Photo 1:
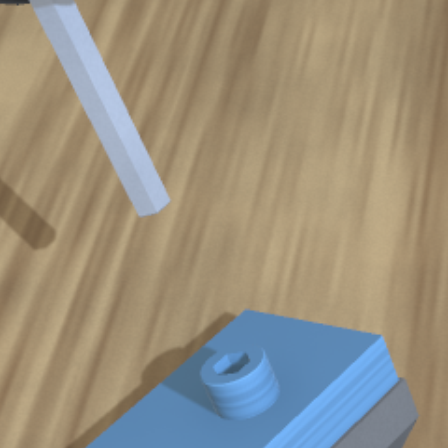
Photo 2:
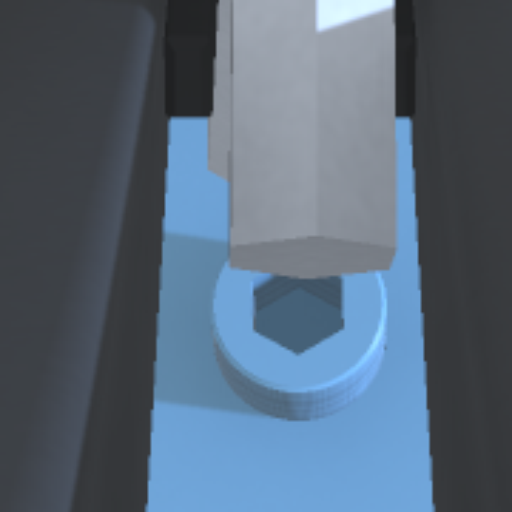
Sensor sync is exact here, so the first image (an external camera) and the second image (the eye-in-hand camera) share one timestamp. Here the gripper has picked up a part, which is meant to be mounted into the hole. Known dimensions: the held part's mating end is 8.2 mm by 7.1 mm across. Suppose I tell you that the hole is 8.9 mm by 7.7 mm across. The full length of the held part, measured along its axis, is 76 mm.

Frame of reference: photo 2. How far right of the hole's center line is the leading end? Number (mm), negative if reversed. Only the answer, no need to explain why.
-2.2

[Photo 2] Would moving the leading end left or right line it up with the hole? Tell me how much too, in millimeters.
right, 2.2 mm

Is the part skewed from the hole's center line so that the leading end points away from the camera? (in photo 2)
yes

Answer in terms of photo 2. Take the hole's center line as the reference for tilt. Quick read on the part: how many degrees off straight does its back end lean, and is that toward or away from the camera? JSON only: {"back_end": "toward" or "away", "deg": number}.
{"back_end": "toward", "deg": 4.6}
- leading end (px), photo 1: (153, 206)
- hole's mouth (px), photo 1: (231, 363)
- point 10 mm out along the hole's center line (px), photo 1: (215, 326)
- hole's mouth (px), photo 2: (297, 304)
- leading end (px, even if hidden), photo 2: (257, 144)
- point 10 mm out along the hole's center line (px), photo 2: (295, 268)
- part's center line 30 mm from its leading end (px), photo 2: (274, 12)
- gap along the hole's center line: 40.3 mm
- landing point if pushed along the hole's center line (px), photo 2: (271, 306)
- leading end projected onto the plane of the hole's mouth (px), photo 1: (224, 362)

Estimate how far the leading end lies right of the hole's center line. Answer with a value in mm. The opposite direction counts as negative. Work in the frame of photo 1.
-1.3
